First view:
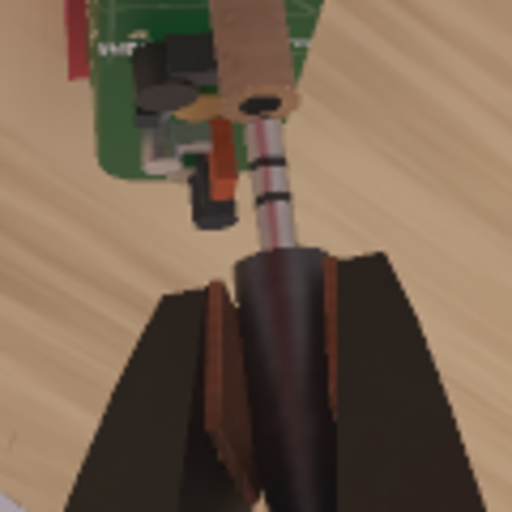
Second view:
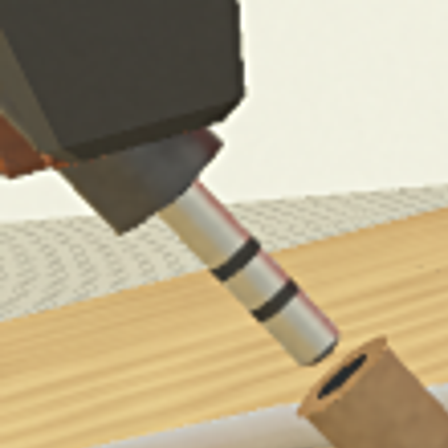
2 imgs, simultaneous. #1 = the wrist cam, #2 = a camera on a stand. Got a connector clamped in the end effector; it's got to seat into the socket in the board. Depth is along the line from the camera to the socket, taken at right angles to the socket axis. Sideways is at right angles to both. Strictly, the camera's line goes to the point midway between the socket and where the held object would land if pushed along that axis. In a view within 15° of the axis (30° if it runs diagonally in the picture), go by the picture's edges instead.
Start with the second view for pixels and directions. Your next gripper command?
It's lined up and straight, so push it straight in.
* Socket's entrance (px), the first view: [260, 104]
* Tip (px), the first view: [262, 121]
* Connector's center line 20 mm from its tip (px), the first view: [290, 328]
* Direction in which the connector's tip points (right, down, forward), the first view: [-0.13, -0.93, 0.35]
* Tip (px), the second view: [325, 353]
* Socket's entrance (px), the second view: [342, 377]
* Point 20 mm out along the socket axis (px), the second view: [120, 139]
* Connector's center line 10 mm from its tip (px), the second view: [215, 236]
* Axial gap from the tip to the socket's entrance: 1.8 mm
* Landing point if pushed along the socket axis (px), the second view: [344, 374]
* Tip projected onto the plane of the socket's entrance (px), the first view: [259, 103]
